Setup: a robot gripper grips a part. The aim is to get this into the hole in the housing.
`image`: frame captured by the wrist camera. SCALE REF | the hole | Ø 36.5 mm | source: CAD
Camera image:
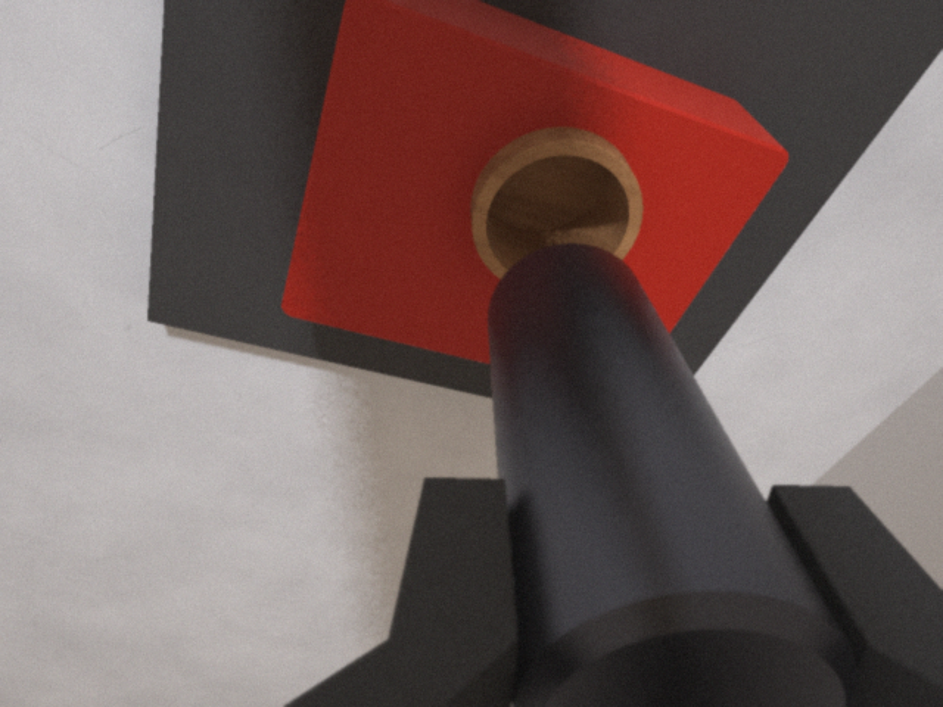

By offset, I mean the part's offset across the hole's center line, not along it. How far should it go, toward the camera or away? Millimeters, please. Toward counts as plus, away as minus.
-5.5 mm
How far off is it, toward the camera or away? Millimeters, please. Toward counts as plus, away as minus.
+5.5 mm
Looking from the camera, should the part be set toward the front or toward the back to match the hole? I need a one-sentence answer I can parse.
It should be set toward the back.
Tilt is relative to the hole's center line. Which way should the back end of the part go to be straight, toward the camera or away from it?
Away from the camera, by 11°.
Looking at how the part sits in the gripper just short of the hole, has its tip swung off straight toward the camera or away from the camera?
Its tip has swung 11° away from the camera.
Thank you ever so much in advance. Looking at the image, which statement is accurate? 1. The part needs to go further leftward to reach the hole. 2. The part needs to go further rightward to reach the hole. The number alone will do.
2
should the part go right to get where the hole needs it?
yes
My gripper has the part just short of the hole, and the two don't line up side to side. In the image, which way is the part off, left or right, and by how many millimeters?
Left, 3.8 mm
